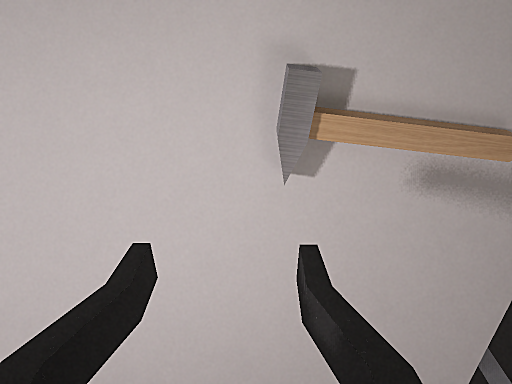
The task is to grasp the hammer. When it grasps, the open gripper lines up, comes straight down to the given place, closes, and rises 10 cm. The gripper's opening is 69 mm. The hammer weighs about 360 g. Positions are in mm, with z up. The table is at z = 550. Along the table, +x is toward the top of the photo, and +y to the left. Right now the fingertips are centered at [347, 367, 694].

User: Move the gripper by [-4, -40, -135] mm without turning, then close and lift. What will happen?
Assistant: It's held firmly, and lifts cleanly.

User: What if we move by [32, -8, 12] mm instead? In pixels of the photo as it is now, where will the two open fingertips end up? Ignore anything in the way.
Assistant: [152, 221] and [327, 222]

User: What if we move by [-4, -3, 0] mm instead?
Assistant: [162, 267] and [303, 268]

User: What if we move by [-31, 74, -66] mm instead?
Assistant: [85, 228] and [181, 229]

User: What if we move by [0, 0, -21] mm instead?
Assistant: [165, 233] and [293, 235]

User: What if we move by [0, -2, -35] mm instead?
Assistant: [175, 218] and [294, 219]

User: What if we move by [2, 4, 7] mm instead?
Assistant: [141, 268] and [291, 270]

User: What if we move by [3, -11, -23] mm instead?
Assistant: [186, 226] and [314, 227]
